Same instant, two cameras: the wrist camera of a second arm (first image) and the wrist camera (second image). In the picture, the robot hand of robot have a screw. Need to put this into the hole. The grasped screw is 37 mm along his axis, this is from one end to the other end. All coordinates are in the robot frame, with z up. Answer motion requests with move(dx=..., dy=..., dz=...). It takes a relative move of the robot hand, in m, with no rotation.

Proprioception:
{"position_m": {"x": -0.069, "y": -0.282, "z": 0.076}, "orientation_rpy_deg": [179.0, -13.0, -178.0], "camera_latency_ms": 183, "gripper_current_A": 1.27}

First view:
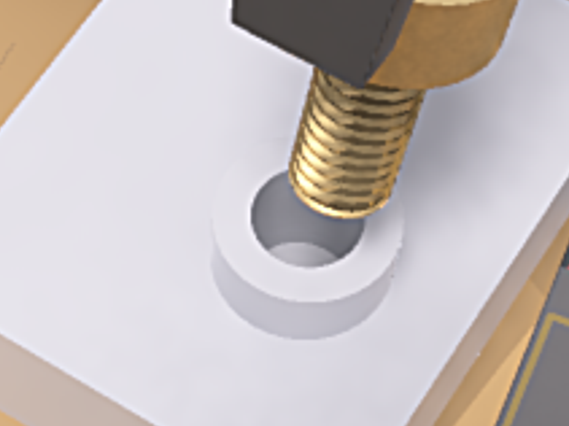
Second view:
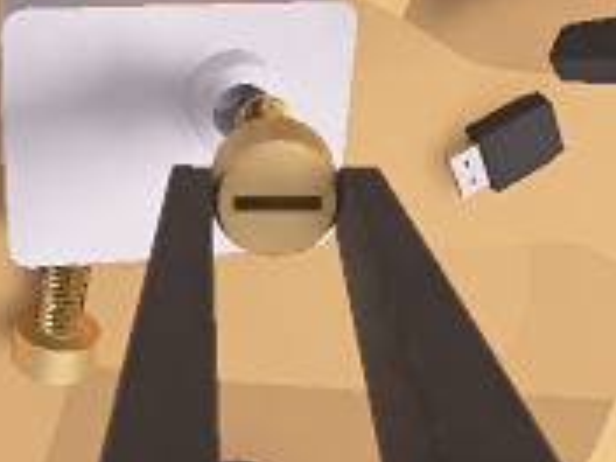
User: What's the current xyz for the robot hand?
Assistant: {"x": -0.069, "y": -0.282, "z": 0.076}
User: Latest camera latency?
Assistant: 183 ms
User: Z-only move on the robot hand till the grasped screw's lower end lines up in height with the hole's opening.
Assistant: move(dx=0.000, dy=0.000, dz=-0.013)
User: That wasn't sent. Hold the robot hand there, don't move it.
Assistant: move(dx=0.000, dy=0.000, dz=0.000)
